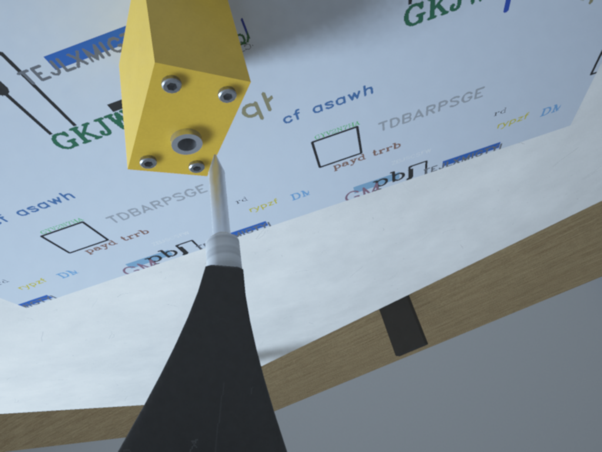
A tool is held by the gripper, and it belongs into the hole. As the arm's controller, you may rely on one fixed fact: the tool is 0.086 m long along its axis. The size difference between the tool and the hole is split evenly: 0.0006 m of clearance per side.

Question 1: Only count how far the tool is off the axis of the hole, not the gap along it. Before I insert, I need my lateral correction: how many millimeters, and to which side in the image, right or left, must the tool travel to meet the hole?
8 mm, left
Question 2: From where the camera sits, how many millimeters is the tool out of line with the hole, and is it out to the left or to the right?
8 mm, to the right
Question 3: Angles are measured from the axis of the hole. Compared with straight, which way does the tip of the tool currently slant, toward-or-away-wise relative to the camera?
Away from the camera
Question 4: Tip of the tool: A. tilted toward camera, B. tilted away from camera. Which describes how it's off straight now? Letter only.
B
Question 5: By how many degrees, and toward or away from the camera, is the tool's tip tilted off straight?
5 degrees, away from the camera.
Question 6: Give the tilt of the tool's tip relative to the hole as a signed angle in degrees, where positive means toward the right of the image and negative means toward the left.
+5°
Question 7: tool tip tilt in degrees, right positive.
5
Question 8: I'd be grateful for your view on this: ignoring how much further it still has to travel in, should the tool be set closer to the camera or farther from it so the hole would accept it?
farther
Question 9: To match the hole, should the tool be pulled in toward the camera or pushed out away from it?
Pushed out
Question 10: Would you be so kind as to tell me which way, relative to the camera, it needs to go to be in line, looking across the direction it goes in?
Away from the camera
